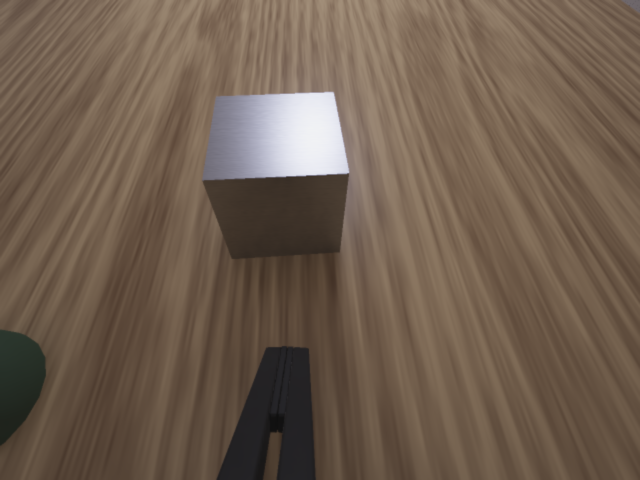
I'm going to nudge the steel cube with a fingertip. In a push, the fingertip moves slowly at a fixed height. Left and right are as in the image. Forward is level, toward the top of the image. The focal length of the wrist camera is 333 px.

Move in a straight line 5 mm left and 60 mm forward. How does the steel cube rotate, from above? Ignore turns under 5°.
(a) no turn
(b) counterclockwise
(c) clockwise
a

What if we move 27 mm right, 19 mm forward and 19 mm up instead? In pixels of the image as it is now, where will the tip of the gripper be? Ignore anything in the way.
(366, 281)
